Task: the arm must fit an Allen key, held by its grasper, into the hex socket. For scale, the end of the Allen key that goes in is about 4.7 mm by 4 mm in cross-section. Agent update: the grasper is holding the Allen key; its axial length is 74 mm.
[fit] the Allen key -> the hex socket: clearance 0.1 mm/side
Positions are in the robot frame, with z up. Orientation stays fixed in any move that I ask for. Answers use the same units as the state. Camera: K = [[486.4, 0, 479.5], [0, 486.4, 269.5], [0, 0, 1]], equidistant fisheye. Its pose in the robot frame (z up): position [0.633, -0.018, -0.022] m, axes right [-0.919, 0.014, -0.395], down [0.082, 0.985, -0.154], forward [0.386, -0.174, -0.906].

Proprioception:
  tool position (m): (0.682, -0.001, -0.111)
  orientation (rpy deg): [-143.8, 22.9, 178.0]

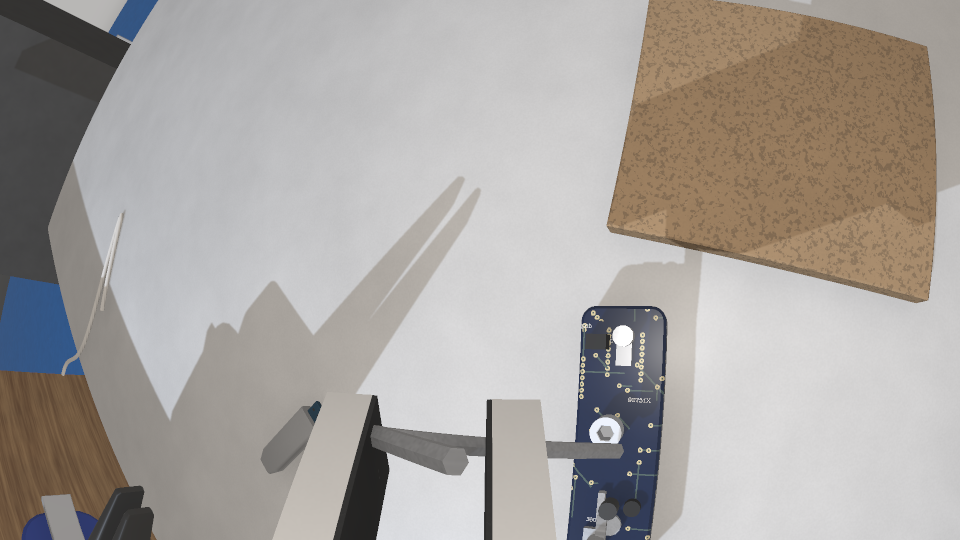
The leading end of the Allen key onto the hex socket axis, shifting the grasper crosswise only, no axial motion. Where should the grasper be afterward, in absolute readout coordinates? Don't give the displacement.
(0.686, -0.006, -0.111)
